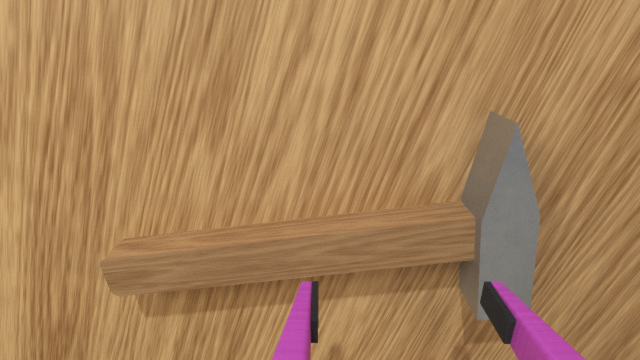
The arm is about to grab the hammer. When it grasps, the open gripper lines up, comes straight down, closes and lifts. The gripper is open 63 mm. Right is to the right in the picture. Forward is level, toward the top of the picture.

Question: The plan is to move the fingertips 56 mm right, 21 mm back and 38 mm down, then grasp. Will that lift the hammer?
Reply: Yes.
